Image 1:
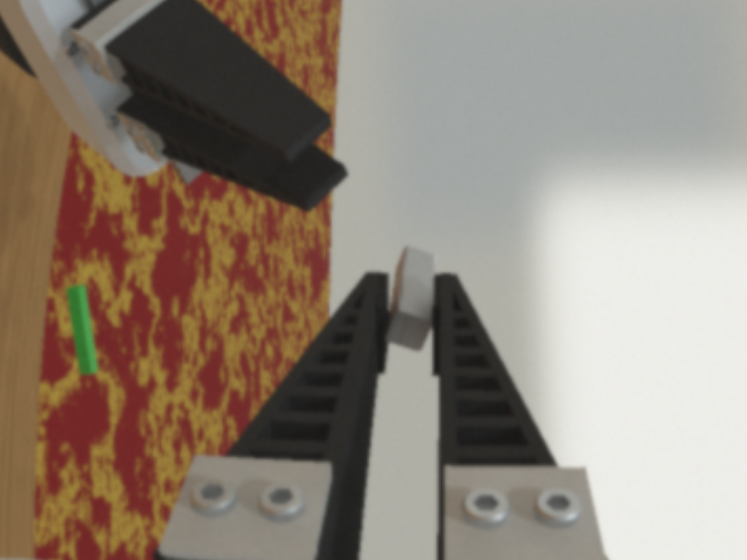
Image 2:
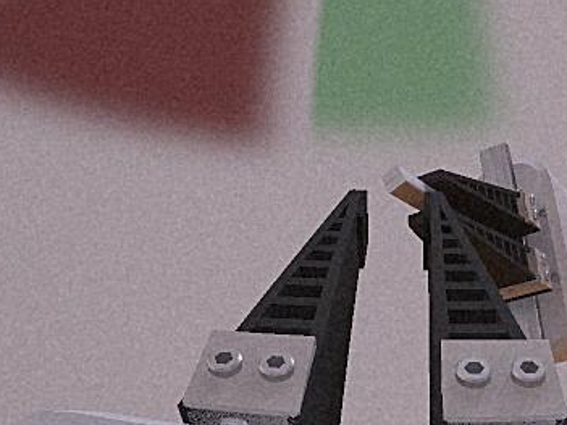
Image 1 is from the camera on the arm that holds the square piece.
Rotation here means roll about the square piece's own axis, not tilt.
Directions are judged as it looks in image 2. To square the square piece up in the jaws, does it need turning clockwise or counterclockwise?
Clockwise
